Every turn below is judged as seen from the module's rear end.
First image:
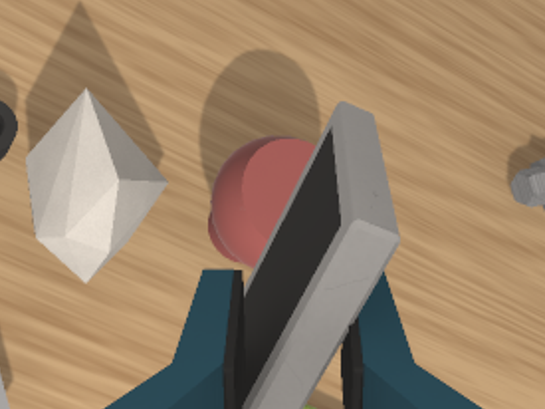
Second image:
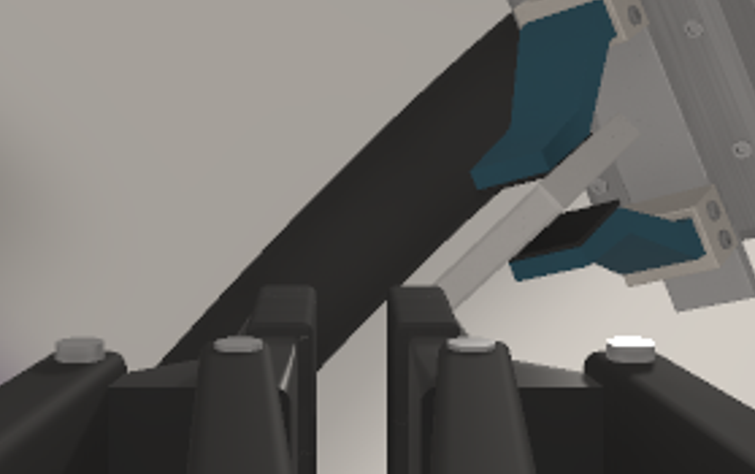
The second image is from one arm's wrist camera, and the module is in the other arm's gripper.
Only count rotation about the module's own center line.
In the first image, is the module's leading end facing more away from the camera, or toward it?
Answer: Away
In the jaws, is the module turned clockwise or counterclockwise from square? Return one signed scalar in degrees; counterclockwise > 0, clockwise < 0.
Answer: -25
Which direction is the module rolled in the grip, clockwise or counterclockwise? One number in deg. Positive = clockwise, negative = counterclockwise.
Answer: 25
